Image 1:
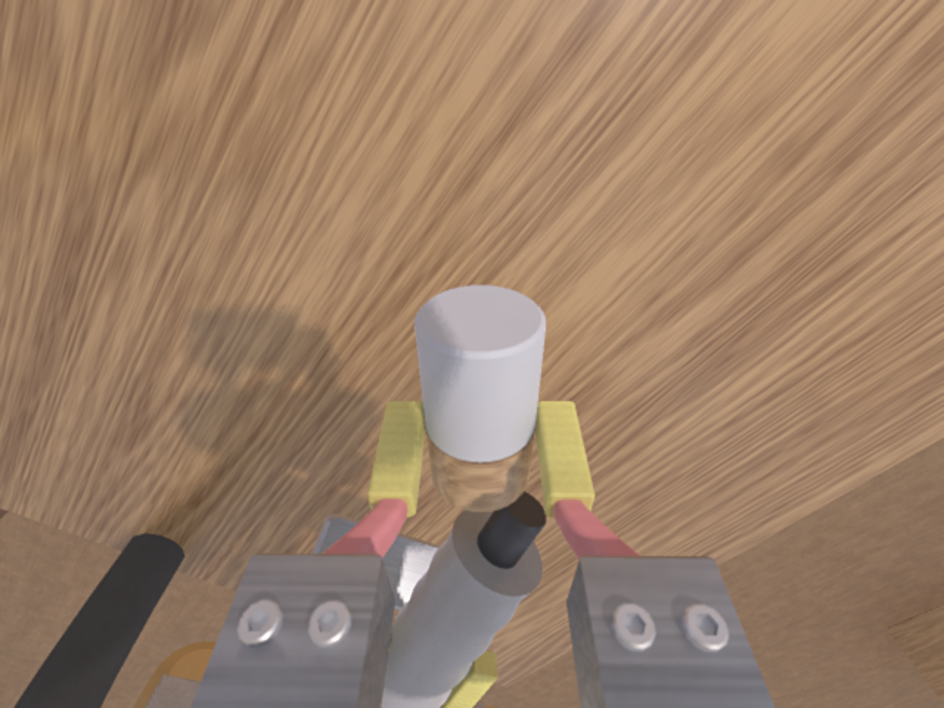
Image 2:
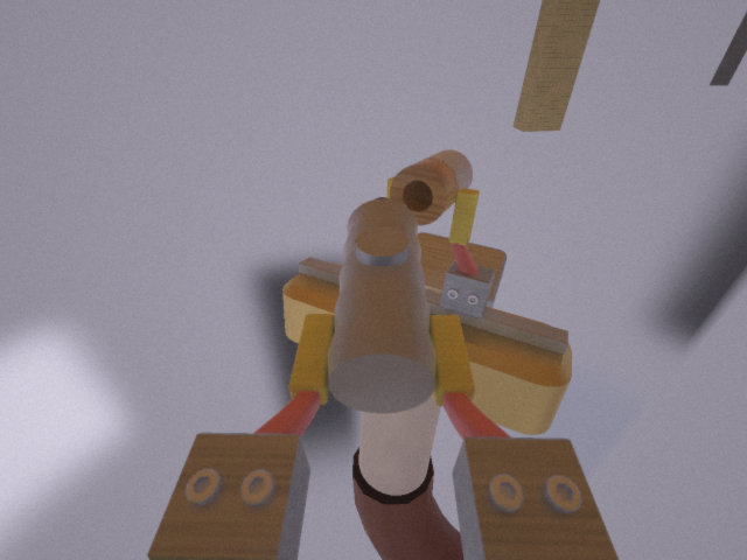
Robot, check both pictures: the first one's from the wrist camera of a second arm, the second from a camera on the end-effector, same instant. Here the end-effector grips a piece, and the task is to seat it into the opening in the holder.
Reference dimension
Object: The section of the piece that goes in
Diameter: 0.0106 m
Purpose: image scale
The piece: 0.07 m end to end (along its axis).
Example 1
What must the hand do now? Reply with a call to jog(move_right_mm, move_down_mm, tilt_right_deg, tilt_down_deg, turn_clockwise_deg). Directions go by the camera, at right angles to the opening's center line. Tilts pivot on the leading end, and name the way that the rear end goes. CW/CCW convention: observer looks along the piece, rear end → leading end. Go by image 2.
jog(10.0, -4.3, -25, -12, 0)

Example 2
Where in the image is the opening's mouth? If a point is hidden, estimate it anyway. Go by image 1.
(480, 468)

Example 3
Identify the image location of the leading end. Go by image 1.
(525, 507)

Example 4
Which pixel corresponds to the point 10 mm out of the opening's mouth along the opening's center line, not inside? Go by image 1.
(480, 495)

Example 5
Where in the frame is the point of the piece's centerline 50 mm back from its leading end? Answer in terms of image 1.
(435, 637)

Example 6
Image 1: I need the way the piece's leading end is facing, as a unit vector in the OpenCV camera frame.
[0.42, -0.81, -0.40]

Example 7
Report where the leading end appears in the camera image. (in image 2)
(382, 210)

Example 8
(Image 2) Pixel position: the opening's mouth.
(417, 196)

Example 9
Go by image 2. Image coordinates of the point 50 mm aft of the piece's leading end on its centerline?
(381, 313)

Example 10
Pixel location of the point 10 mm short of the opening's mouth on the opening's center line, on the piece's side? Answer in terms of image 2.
(406, 203)

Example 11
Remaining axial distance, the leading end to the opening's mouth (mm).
7.3 mm

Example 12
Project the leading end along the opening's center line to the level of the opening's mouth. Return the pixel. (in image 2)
(391, 204)

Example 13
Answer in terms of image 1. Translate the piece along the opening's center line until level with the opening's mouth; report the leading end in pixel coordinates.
(528, 487)

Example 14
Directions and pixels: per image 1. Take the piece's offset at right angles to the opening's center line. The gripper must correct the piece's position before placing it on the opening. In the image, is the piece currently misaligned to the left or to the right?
To the right

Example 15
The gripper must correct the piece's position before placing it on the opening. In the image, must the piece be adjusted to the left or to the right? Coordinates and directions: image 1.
To the left
